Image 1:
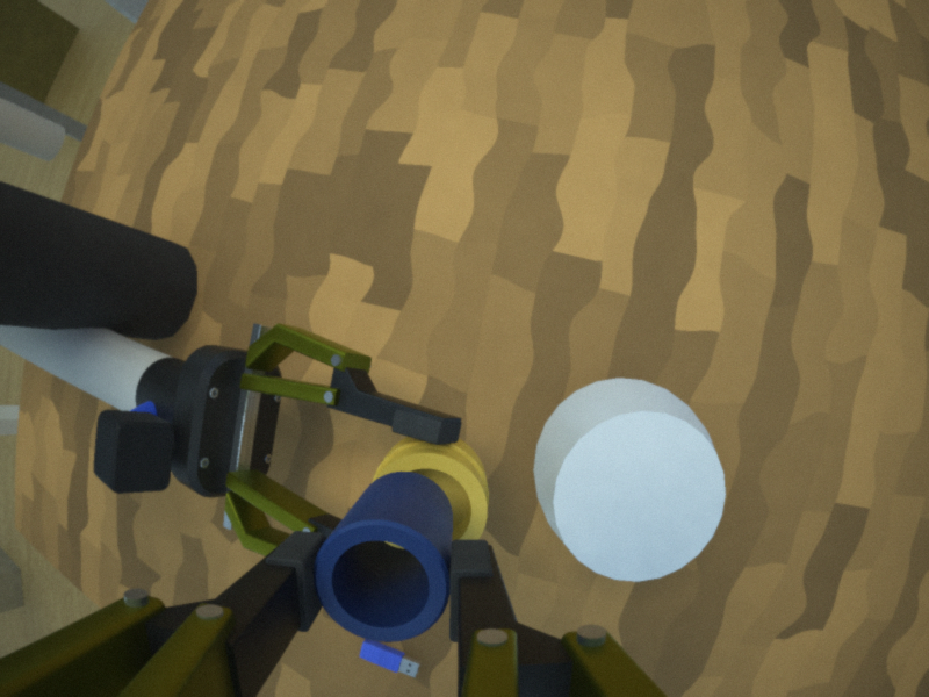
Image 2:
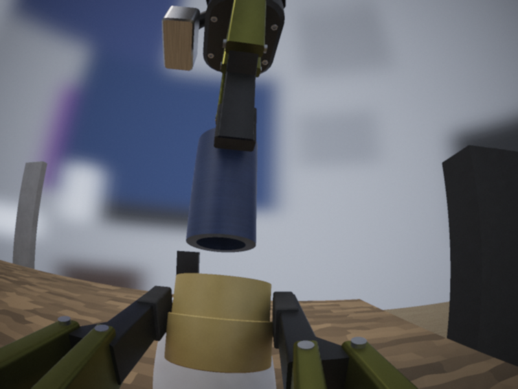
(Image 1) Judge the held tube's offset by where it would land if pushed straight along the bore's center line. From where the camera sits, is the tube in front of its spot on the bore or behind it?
in front
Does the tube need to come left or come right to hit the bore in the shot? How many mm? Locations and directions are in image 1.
Right, 7 mm
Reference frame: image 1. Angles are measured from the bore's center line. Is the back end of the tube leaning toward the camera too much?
Yes
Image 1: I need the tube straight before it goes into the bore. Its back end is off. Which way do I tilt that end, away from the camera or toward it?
Away from the camera.
